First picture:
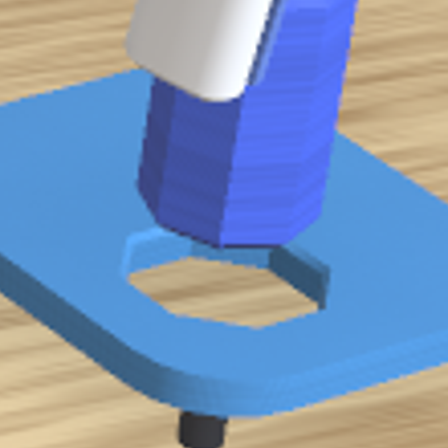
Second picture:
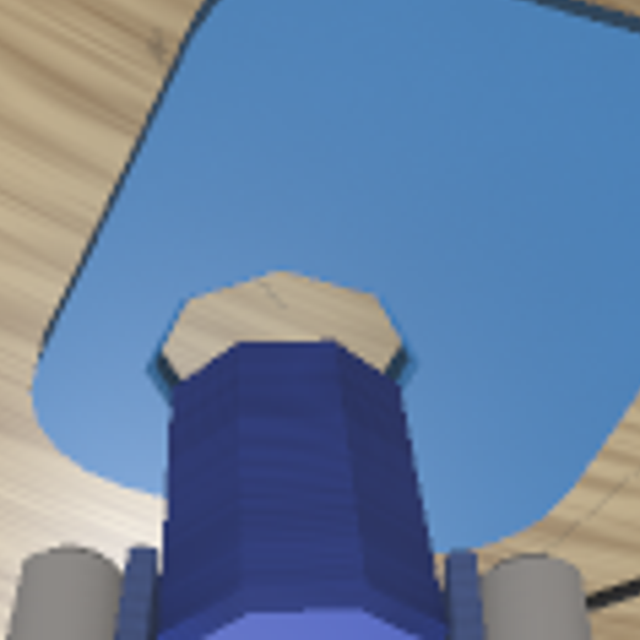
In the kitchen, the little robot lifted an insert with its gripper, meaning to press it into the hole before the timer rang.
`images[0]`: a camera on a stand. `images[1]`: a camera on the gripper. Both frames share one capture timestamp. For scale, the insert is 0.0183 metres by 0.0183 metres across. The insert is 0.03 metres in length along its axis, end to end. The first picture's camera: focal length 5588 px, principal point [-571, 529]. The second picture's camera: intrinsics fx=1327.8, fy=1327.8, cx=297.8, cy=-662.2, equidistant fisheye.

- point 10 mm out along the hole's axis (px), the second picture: [287, 440]
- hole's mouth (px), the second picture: [283, 369]
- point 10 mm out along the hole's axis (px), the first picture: [238, 190]
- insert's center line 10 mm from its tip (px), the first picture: [239, 129]
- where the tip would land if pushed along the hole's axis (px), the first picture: [217, 269]
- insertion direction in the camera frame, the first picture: [-0.07, 0.84, 0.53]
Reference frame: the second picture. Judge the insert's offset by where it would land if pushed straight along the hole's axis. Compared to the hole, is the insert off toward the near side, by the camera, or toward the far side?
Toward the near side, 1.0 mm.
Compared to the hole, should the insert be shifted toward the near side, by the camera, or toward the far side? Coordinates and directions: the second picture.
Toward the far side, 1.0 mm.
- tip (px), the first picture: [226, 211]
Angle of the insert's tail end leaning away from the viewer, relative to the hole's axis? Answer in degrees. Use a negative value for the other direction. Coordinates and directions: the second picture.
0
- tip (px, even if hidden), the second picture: [285, 411]
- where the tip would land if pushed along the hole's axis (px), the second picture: [282, 361]
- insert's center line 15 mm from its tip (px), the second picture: [293, 531]
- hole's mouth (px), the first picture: [225, 271]
